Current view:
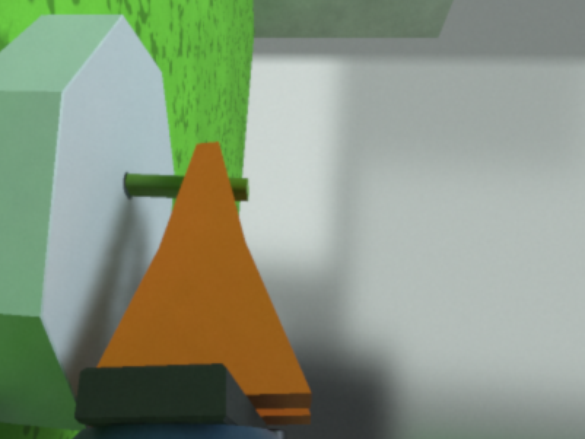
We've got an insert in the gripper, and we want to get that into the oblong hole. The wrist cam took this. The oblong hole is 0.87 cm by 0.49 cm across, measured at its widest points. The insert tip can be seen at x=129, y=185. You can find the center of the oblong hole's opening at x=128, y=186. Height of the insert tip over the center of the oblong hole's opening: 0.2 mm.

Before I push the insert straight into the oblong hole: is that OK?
Yes. It's lined up and straight, so guide it straight in.
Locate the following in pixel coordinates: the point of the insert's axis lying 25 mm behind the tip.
x=228, y=189
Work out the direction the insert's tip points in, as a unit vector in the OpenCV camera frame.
[-0.99, -0.04, 0.13]
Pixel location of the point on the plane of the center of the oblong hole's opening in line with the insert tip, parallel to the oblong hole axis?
x=128, y=185
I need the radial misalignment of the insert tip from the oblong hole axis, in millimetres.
0.4 mm
